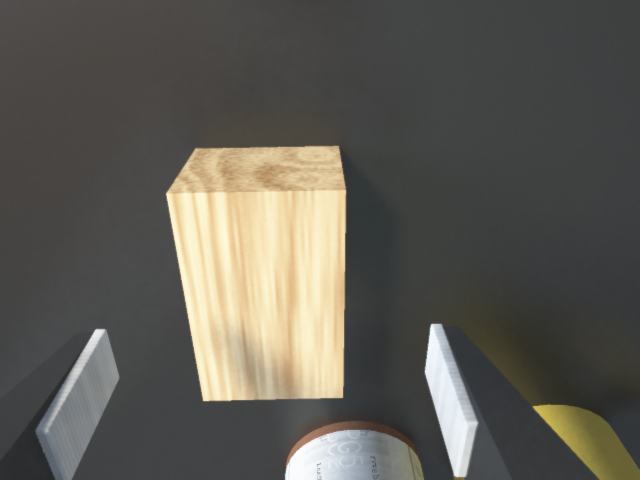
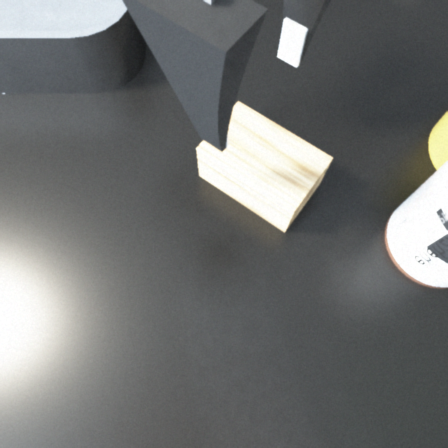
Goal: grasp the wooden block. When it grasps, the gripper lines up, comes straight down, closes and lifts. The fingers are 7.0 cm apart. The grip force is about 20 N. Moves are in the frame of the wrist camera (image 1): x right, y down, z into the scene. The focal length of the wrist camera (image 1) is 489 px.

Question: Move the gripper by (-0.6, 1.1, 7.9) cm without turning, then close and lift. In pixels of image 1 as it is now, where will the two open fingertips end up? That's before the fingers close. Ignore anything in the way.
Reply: (184, 334) and (365, 331)

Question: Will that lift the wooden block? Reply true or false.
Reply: true

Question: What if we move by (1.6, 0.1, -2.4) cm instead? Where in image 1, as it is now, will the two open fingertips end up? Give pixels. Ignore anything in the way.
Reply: (150, 390) and (550, 383)

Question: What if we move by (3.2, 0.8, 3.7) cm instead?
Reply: (273, 350) and (506, 346)

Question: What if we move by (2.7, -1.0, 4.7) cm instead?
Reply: (260, 289) and (478, 285)

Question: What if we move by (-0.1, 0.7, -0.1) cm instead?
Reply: (107, 387) and (425, 382)
